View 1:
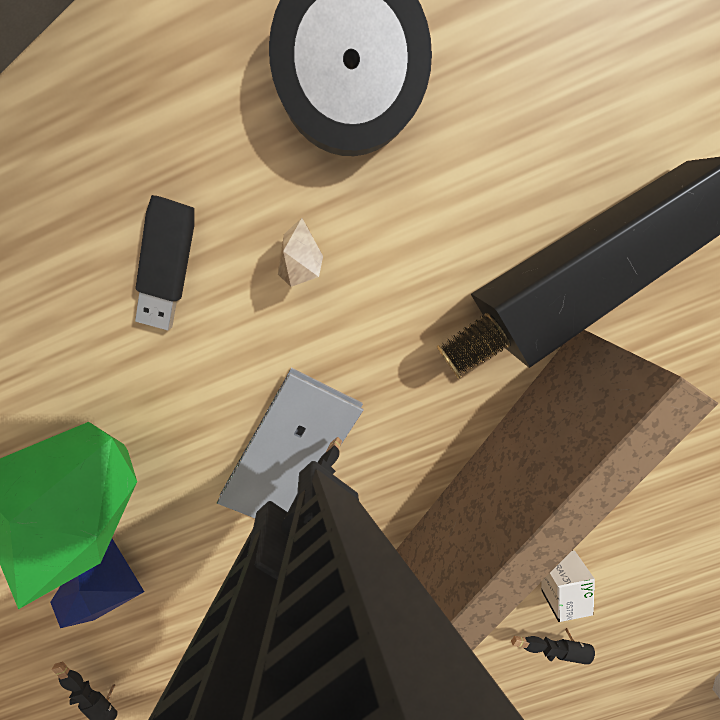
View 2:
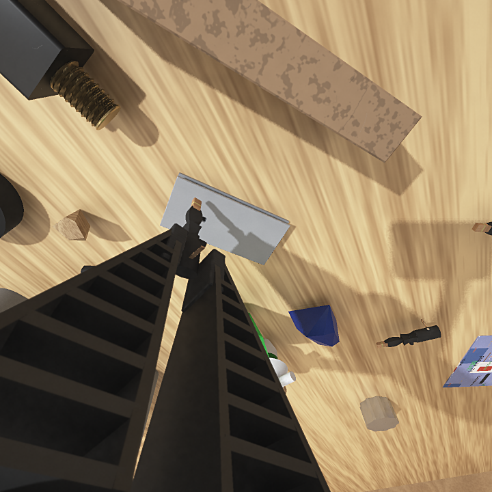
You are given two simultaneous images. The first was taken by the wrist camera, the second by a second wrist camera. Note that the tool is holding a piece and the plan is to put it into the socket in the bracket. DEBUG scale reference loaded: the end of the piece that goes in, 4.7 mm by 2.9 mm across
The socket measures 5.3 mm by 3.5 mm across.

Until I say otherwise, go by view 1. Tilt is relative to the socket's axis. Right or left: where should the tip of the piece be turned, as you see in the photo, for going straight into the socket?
left
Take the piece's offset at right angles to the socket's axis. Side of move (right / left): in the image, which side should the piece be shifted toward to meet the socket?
Left
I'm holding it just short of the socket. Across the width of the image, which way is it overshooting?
To the right.
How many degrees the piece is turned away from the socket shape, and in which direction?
15° clockwise
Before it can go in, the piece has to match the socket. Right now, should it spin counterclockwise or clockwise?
counterclockwise
